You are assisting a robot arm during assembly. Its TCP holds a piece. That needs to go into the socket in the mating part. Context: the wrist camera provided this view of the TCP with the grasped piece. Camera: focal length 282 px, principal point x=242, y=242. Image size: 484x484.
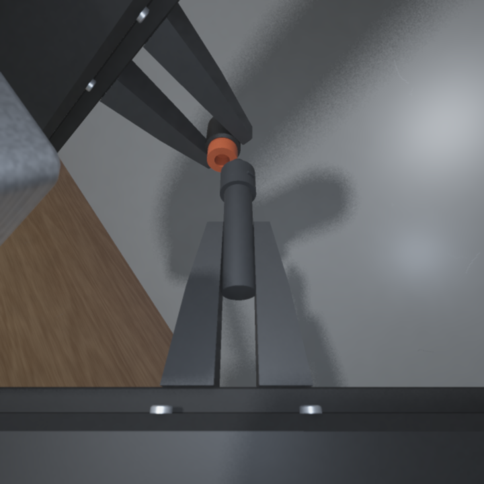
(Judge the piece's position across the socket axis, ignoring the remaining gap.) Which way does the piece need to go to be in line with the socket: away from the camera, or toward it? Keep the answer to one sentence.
It needs to go away from the camera.
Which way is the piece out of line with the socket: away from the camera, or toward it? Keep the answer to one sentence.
It is out of line toward the camera.
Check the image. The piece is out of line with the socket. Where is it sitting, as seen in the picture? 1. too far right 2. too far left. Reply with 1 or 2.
1
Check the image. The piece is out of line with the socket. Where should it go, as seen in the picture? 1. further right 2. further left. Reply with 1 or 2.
2
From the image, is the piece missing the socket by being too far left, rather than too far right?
No
